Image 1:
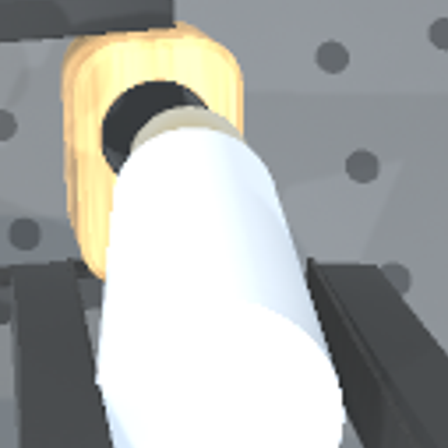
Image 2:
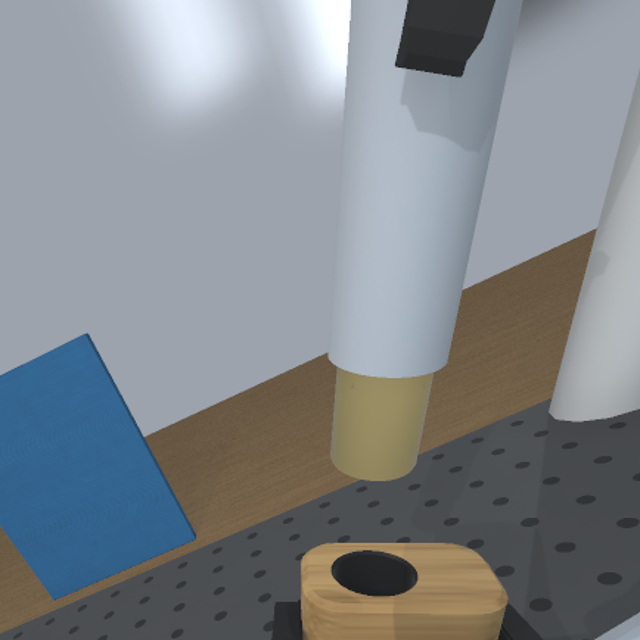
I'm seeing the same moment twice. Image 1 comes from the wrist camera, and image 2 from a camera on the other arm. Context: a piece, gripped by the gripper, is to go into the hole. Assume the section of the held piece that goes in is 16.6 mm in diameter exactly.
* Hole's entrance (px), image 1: [157, 135]
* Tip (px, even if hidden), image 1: [189, 161]
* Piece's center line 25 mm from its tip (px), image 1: [194, 214]
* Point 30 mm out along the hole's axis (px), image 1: [194, 183]
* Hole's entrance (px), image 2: [373, 571]
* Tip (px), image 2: [372, 459]
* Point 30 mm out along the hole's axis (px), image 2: [386, 442]
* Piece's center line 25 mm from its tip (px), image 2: [389, 330]
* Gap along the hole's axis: 26.5 mm
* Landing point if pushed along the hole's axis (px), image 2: [362, 571]
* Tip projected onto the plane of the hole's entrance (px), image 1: [157, 121]

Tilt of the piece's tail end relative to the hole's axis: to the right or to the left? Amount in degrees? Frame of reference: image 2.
3° right

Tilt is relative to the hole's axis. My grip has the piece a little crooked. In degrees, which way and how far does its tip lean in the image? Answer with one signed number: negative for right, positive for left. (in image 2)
3°

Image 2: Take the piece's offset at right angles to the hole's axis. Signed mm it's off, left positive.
2.3 mm

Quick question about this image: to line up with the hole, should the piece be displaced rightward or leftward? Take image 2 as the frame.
It should be displaced rightward.

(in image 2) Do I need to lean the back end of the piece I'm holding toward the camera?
No.

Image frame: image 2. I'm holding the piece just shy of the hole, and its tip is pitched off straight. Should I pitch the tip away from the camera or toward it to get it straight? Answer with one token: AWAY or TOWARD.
TOWARD
